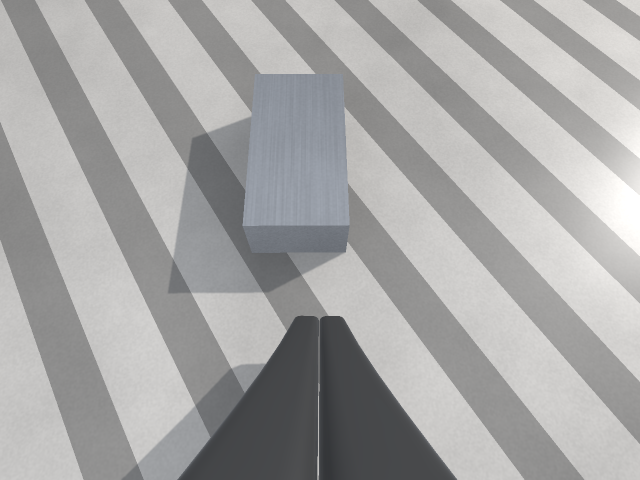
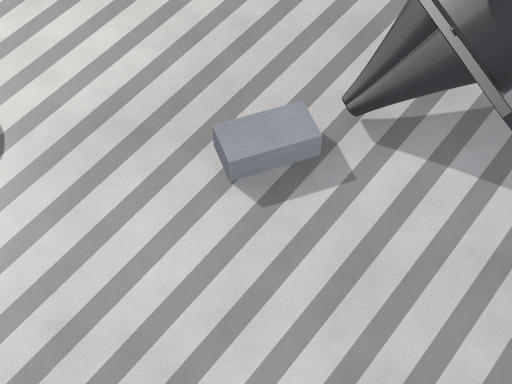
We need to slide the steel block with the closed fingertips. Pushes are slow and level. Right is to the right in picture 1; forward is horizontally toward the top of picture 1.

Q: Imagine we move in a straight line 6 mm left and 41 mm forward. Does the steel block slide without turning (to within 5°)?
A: Yes

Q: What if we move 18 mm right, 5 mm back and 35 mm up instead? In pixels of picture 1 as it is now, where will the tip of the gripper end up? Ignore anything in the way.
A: (429, 302)
